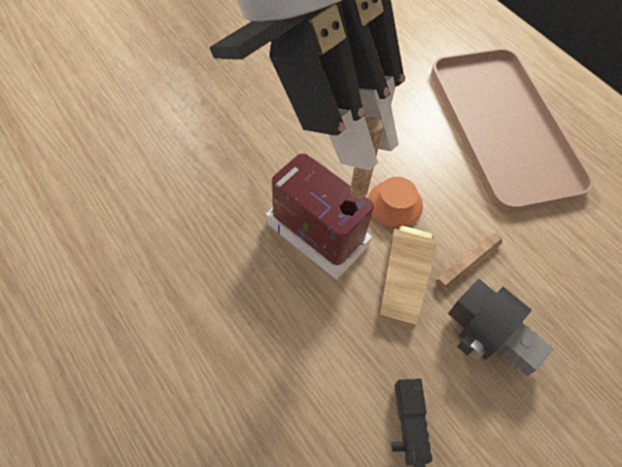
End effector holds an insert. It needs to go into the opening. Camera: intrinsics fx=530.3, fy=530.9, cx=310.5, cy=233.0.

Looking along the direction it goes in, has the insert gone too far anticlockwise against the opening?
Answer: No
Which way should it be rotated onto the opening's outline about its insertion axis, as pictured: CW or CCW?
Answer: CCW
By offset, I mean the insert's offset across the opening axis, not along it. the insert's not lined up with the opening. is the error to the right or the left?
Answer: to the right
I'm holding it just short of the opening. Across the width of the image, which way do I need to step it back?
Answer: To the left.
